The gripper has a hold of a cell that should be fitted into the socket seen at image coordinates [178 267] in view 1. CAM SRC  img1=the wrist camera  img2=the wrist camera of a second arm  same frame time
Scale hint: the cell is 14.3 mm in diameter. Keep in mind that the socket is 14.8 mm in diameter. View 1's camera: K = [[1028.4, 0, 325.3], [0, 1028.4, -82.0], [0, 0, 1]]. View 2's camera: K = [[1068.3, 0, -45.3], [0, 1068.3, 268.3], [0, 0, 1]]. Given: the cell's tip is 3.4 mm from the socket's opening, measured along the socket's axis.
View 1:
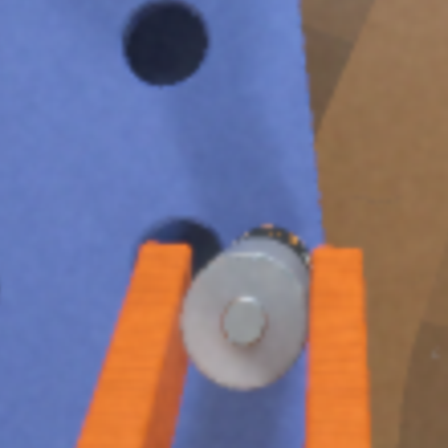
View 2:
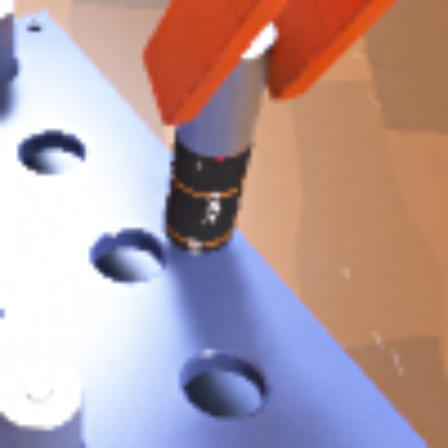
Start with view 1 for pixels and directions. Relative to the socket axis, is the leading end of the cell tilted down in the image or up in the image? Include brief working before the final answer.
Leading end at (268, 273)
50 mm back along its center line: (244, 320)
If it were straight, that would be at (241, 282)
The difference has a component of 38.3 px down in the image
At about 9.67 px/mm, that's 38.3 / 9.67 = 4.0 mm
Its rear end leans asin(4.0 / 50) = 5° that way, so its leading end points up in the image
So: Up
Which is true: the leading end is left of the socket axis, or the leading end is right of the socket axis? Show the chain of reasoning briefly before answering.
Leading end at (268, 273), socket at (178, 267)
Gap along the axis ≈ 3.4 mm
Pushed straight in, it lands at (269, 272)
Its miss has a component of 91.9 px right
Scale that way ≈ 6.23 px/mm
Offset = 91.9 / 6.23 = 14.8 mm
So: Right
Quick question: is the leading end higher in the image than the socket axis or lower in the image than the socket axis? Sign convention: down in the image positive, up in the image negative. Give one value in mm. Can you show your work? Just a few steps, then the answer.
Leading end at (268, 273), socket at (178, 267)
Gap along the axis ≈ 3.4 mm
Pushed straight in, it lands at (269, 272)
Its miss has a component of 4.9 px down in the image
Scale that way ≈ 6.59 px/mm
Offset = 4.9 / 6.59 = 0.7 mm
So: +0.7
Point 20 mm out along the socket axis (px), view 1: (157, 269)
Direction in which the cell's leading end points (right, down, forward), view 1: [0.00, 0.23, 0.97]
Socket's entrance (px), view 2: (128, 254)
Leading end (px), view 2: (197, 227)
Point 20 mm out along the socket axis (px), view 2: (131, 181)
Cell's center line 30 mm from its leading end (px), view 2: (217, 118)
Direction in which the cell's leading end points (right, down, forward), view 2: [0.06, 0.64, 0.77]
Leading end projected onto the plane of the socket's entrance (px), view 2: (196, 239)
